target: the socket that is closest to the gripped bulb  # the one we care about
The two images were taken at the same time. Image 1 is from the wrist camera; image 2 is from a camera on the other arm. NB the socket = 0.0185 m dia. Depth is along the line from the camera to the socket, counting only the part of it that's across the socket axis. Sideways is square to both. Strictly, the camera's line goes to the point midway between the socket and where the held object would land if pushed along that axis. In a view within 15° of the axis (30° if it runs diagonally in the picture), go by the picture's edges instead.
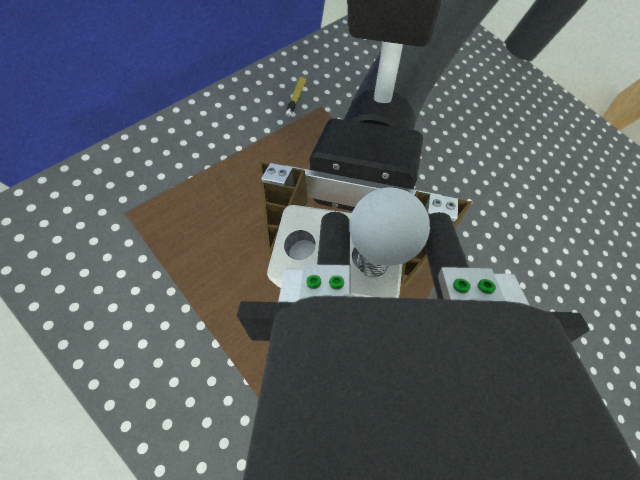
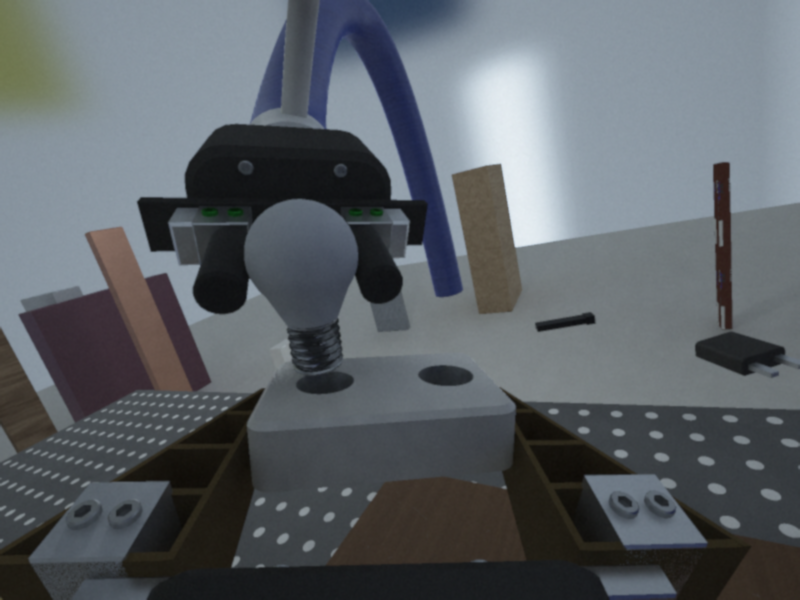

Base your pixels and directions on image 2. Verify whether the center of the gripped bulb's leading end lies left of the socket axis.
Yes
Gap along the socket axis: 0.0045 m
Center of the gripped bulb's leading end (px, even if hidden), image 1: [372, 263]
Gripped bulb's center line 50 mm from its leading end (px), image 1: [396, 208]
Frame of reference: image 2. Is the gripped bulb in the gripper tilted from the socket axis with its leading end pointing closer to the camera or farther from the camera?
Farther
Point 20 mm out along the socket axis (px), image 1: [371, 243]
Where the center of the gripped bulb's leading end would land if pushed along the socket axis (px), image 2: [319, 375]
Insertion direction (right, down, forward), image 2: [0.01, 0.98, 0.19]
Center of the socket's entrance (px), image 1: [368, 255]
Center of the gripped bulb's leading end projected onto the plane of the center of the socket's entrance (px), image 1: [371, 265]
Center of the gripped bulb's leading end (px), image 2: [318, 363]
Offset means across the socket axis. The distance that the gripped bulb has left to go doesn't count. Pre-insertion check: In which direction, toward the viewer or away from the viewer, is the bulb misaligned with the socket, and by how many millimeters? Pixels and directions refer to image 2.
Away from the viewer, 5.6 mm
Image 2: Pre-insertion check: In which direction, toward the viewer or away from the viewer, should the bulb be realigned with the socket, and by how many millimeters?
Toward the viewer, 5.6 mm
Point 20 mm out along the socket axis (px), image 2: [322, 321]
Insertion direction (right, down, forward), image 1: [0.08, 0.35, 0.93]
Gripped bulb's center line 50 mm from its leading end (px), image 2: [296, 211]
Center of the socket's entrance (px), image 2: [325, 381]
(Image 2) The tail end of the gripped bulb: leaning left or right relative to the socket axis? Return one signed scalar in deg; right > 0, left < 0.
-5
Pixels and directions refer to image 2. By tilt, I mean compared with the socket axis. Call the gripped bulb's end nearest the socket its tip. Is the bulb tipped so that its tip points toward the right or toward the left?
Its tip points toward the right.
